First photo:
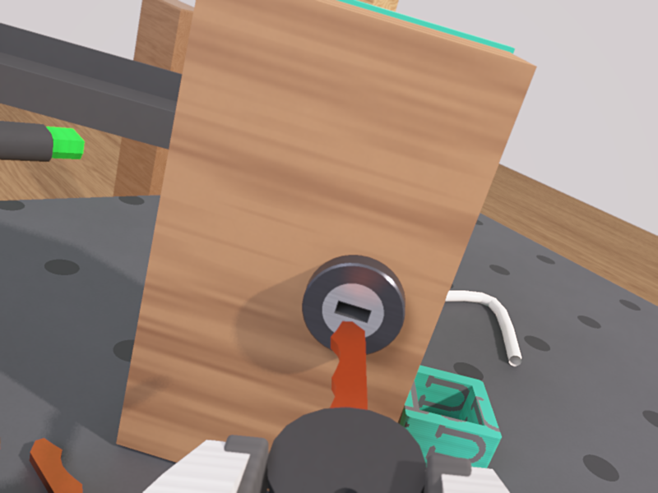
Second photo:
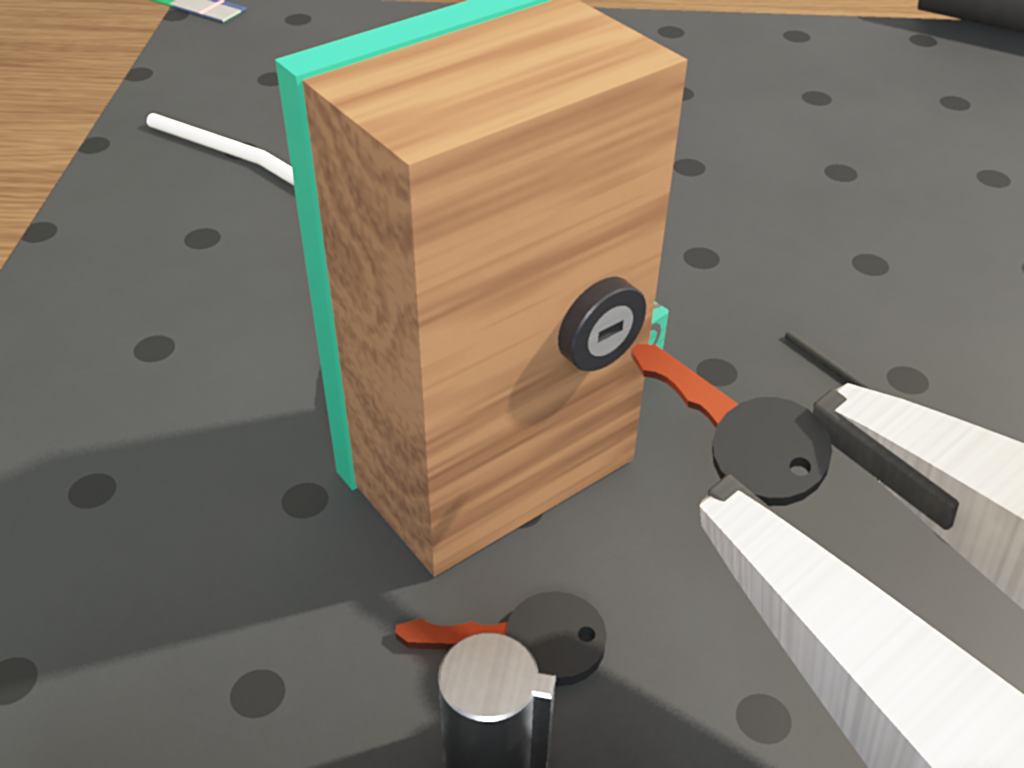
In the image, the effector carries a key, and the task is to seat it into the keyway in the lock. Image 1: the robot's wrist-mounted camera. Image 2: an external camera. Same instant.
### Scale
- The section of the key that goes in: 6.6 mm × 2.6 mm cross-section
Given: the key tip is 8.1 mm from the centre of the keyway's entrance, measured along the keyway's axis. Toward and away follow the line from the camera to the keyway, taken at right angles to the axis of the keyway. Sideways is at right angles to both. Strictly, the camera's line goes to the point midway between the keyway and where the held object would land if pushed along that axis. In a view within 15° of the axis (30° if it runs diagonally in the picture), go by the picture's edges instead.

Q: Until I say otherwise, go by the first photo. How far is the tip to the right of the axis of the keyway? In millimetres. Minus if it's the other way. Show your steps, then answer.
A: Tip at [347, 326], keyway at [352, 311]
Gap along the axis ≈ 8.1 mm
Pushed straight in, it lands at [350, 307]
Its miss has a component of 2.6 px left
Scale that way ≈ 4.91 px/mm
Offset = 2.6 / 4.91 = 0.5 mm
=> -0.5

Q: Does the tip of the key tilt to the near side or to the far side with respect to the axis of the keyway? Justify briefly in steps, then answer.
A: Tip at [347, 326]
30 mm back along its center line: [346, 440]
If it were straight, that would be at [327, 423]
The difference has a component of 14.8 px to the far side
At about 5.5 px/mm, that's 14.8 / 5.5 = 2.7 mm
Its rear end leans asin(2.7 / 30) = 5° that way, so its tip points to the near side
=> Near side

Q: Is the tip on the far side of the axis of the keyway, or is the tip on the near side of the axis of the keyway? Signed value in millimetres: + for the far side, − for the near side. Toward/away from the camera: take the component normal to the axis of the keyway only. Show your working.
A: The first photo: tip at [347, 326], keyway at [352, 311]
The second photo: tip at [634, 350], keyway at [610, 331]
Let g be the gap along the axis, d the offset away from the first photo's camera, and s the offset to the right in the first photo
s ≈ -0.5 mm
In the first photo it looks 3.0 mm out along the axis: 0.46 g + 0.89 d = 3.0
In the second photo it looks 6.3 mm out along the axis: 0.84 g + 0.45 d + 0.3 s = 6.3
Solving: g = 8.1 mm, d = -0.8 mm
=> -0.8

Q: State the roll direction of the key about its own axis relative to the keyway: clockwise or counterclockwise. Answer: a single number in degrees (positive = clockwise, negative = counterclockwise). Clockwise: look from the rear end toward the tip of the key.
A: -14
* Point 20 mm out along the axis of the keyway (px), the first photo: [342, 363]
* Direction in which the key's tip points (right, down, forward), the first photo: [0.03, -0.46, 0.89]
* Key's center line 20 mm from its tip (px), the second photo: [708, 404]
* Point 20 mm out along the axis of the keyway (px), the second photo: [675, 383]
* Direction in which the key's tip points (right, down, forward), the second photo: [-0.69, -0.56, 0.46]
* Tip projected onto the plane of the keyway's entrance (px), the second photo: [608, 329]
